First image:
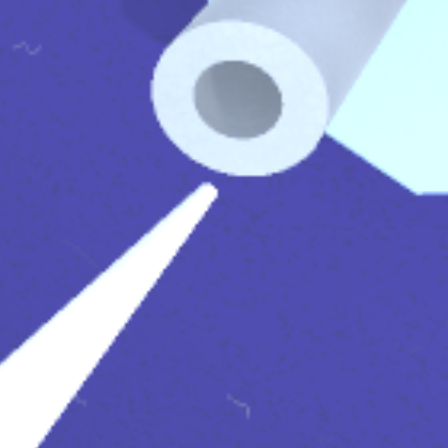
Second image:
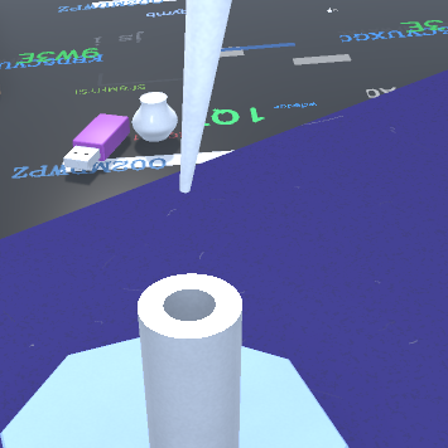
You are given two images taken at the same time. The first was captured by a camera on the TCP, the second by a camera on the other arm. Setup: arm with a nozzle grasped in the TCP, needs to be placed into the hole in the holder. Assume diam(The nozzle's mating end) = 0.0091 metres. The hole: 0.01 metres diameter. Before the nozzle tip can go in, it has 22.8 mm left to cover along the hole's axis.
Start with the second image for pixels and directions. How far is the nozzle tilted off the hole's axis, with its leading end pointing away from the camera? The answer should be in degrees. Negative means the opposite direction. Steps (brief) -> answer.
If it were straight, the nozzle would be seen about 60° from end-on
It's seen about 53° from end-on
Its rear end leans 60 - 53 = 7° towards the camera, so its leading end points away from the camera
Answer: +7
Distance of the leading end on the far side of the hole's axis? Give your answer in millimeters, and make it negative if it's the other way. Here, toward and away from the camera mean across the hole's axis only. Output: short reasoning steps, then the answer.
The second image: leading end at x=184, y=189, hole at x=189, y=304
The first image: leading end at x=208, y=190, hole at x=237, y=100
Let g be the gap along the axis, d the offset away from the second image's camera, and s the offset to the right in the second image
s ≈ -0.1 mm
In the second image it looks 20.1 mm out along the axis: 0.78 g + 0.62 d = 20.1
In the first image it looks 3.2 mm across the axis (right is positive): 0.91 d + 0.42 s = 3.2
Solving: g = 22.9 mm, d = 3.6 mm
Answer: +3.6
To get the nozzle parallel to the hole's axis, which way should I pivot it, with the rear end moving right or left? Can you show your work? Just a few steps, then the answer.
Leading end at x=184, y=189
30 mm back along its center line: x=205, y=24
If it were straight, that would be at x=178, y=14
The difference has a component of 26.2 px right
At about 6.83 px/mm, that's 26.2 / 6.83 = 3.8 mm
Its rear end leans asin(3.8 / 30) = 7° that way, so its leading end points left
Answer: left
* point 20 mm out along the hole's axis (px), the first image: x=181, y=172
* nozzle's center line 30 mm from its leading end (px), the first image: x=61, y=353
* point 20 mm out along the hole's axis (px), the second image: x=186, y=214
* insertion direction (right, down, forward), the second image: [0.10, 0.75, 0.65]
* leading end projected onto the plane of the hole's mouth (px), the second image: x=188, y=293
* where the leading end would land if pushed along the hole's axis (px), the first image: x=269, y=105
